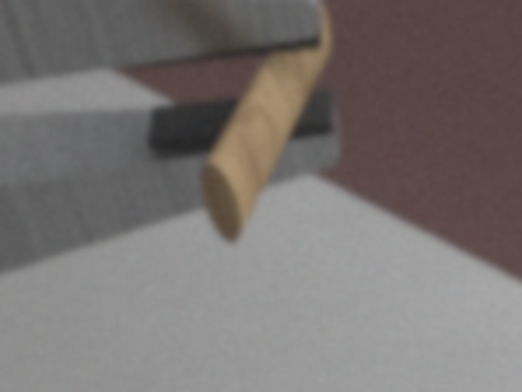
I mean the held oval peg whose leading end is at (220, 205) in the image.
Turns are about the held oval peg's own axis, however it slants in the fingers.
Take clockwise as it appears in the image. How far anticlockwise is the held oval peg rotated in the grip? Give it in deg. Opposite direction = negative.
6
